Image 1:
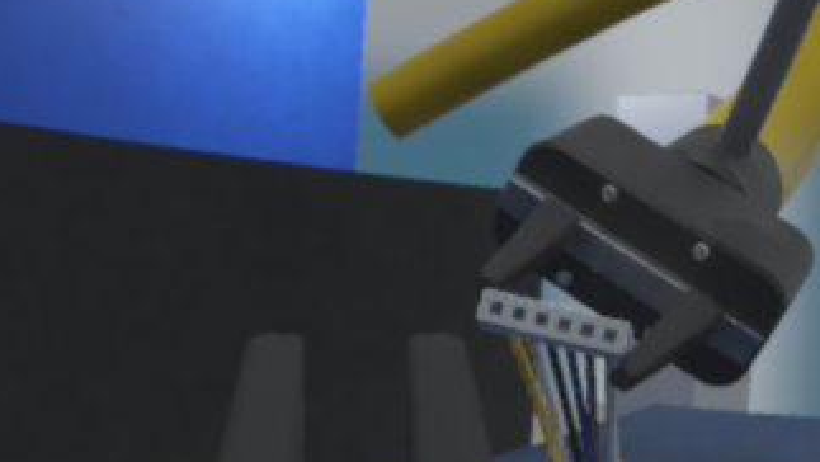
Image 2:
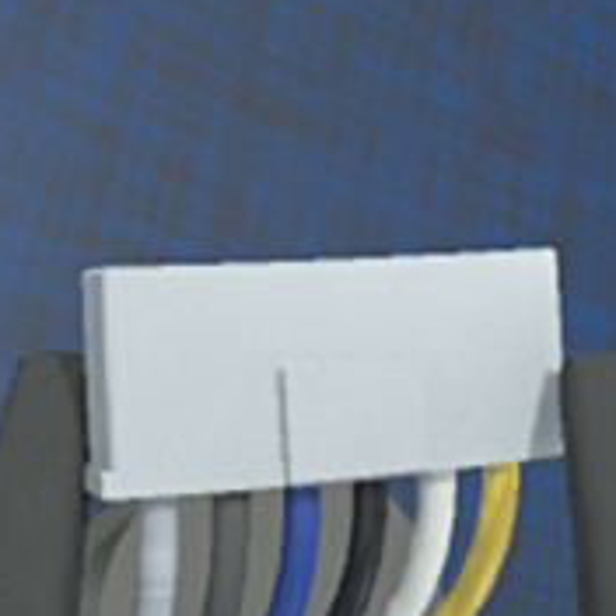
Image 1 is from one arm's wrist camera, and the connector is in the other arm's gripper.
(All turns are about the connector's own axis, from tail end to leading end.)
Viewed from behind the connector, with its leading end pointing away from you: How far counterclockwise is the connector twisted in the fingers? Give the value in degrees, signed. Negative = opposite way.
-21

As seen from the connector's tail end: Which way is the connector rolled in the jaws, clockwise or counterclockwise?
Clockwise

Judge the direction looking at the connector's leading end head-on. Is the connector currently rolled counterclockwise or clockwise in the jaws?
Counterclockwise
